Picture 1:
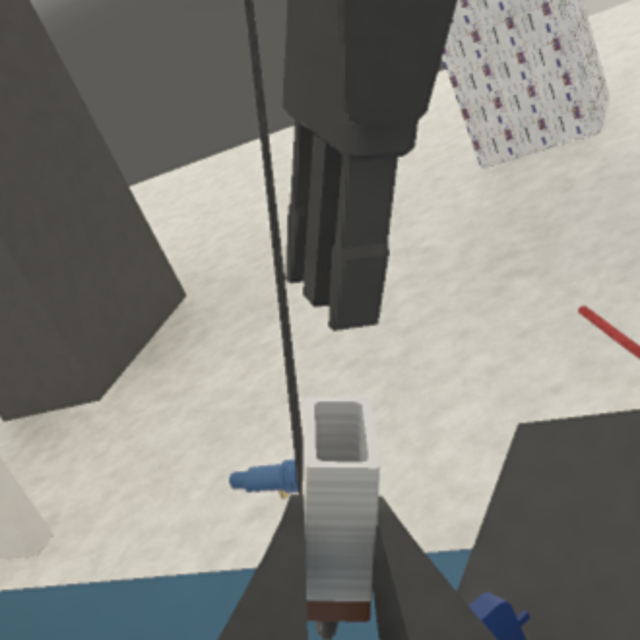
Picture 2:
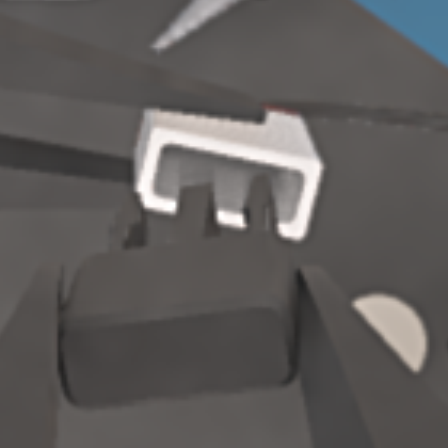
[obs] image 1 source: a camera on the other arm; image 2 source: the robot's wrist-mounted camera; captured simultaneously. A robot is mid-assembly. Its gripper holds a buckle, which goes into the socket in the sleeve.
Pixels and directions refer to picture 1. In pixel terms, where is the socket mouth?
[340, 430]
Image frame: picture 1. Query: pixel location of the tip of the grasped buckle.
[330, 300]
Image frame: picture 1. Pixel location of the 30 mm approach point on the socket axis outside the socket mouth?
[347, 258]
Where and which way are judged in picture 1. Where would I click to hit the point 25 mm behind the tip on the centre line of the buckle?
[344, 135]
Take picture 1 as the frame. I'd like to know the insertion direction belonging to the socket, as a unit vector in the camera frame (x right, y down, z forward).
[0.00, 0.88, 0.47]
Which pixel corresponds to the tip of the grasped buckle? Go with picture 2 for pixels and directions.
[201, 210]
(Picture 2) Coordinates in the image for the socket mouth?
[228, 183]
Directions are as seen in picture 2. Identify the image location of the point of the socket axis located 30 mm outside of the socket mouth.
[242, 251]
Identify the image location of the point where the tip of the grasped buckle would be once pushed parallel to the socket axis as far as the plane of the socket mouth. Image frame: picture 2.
[193, 158]
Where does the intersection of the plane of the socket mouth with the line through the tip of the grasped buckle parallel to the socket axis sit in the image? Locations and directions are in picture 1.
[325, 446]
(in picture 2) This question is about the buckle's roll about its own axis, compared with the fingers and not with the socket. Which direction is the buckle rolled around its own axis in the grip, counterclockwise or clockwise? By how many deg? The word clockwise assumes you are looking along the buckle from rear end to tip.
Counterclockwise, 11°
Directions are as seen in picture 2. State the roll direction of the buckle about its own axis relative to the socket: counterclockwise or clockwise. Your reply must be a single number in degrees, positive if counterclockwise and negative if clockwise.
23
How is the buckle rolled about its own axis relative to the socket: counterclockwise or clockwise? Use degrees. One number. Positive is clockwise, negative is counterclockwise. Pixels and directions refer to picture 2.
-23
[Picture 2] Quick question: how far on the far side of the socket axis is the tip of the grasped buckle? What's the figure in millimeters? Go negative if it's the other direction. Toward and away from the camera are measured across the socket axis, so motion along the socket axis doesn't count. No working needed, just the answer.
-5
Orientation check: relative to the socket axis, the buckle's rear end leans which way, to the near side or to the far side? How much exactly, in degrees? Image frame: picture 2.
0°
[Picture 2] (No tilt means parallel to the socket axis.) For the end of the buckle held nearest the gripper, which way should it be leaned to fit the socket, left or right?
right
